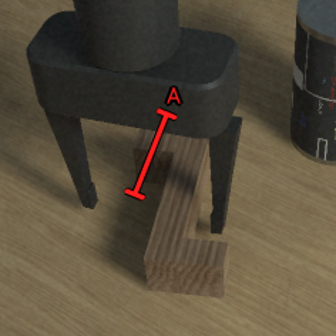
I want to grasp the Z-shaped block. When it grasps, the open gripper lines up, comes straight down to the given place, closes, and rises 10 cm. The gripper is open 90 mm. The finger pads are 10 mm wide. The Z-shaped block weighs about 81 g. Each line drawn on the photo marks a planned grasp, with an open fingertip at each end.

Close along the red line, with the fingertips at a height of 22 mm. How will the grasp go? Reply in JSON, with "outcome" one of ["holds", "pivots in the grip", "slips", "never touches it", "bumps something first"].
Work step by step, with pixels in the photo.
Open fingertips: (134, 194) and (166, 114)
Way in: clear.
The fingers overlap it by 10 mm from their tips.
Width at the pads: 21 mm
Once gripped, the pads press on it head-on.
Weight: about 81 g
Center of mass: (179, 209), 60 mm horizontally from the middle of where it's gripped
The pads can hold that.
Answer: {"outcome": "holds"}
